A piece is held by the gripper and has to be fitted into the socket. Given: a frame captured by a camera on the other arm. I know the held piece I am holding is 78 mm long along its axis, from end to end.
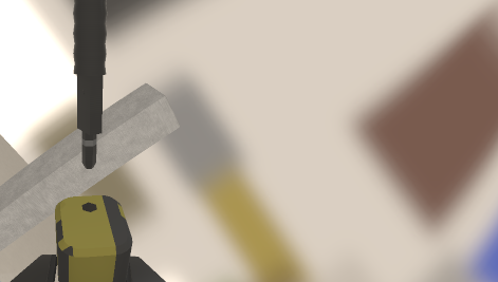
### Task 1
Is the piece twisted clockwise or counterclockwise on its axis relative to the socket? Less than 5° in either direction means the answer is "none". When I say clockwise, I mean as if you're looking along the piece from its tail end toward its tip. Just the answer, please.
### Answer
Counterclockwise
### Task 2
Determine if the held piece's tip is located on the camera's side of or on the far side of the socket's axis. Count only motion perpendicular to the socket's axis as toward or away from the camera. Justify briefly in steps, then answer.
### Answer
Tip at (89, 167), socket at (89, 207)
Gap along the axis ≈ 7.1 mm
Pushed straight in, it lands at (88, 184)
Its miss has a component of 22.4 px away from the camera
Scale that way ≈ 1.73 px/mm
Offset = 22.4 / 1.73 = 12.9 mm
Final answer: Far side
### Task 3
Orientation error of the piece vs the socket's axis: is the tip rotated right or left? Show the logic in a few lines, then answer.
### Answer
Tip at (89, 167)
50 mm back along its center line: (90, 16)
If it were straight, that would be at (95, 17)
The difference has a component of 5.4 px left
At about 3.54 px/mm, that's 5.4 / 3.54 = 1.5 mm
Its tail end leans asin(1.5 / 50) = 2° that way, so its tip points right
Final answer: Right
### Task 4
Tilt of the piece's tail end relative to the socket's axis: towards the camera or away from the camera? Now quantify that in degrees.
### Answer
7° away
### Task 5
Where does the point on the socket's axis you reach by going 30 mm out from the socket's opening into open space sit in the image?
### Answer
(93, 120)
